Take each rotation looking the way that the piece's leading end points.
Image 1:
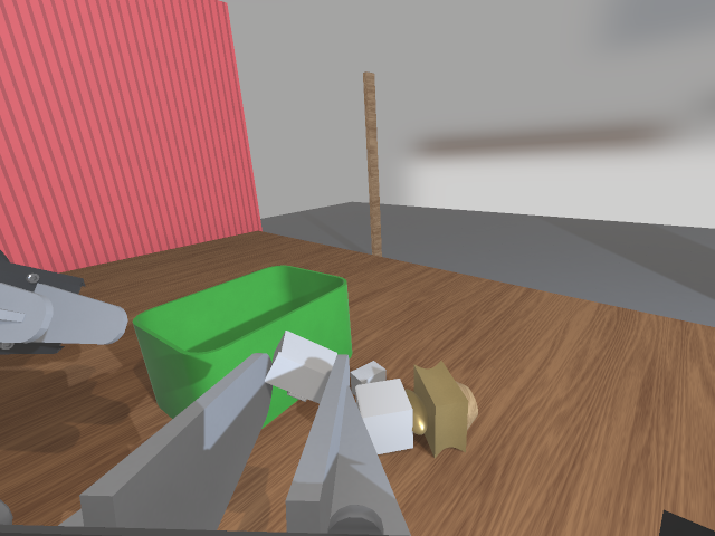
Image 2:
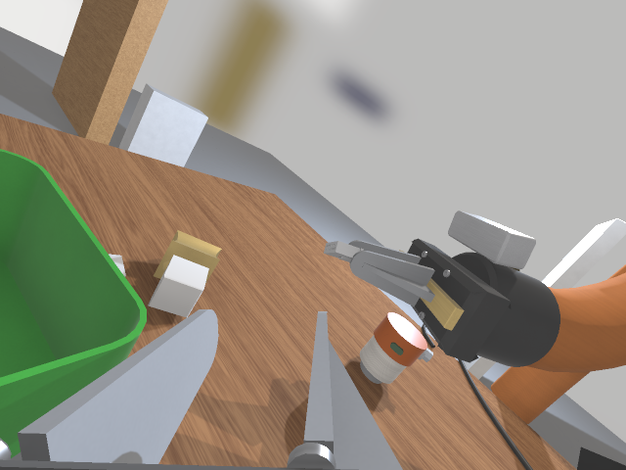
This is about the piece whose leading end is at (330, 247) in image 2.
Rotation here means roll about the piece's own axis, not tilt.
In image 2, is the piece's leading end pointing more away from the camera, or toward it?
Toward
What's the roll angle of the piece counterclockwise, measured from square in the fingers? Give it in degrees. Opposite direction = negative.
-28.3
